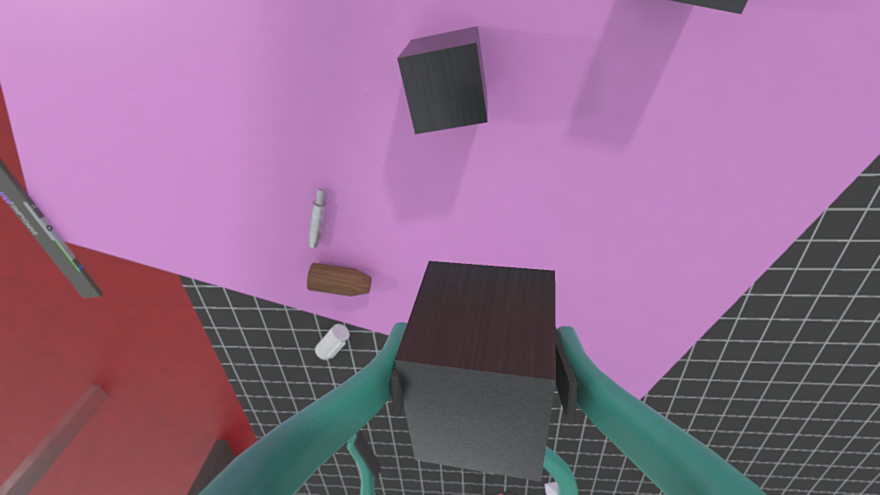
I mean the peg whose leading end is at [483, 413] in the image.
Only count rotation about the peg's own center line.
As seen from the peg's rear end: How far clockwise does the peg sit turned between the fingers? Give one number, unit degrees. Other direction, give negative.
7

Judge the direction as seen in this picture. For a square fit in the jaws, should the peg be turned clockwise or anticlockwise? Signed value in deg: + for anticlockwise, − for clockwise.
7

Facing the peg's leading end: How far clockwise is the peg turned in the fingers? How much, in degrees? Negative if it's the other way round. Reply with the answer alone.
-7

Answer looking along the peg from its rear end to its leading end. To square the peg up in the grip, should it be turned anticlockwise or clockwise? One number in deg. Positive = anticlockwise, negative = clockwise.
7
